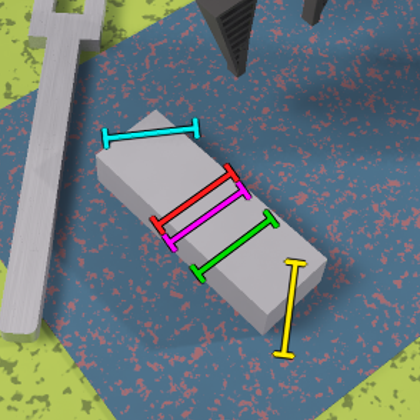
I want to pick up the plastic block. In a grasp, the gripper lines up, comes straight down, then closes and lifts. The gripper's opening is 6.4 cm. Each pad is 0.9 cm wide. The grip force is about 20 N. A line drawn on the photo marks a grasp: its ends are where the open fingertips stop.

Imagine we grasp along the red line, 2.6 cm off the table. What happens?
It's held firmly, and lifts cleanly.
